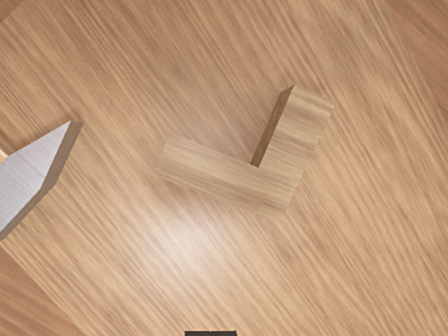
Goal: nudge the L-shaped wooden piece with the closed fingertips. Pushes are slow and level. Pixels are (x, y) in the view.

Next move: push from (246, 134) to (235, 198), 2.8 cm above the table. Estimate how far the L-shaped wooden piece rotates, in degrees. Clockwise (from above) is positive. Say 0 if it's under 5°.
-21
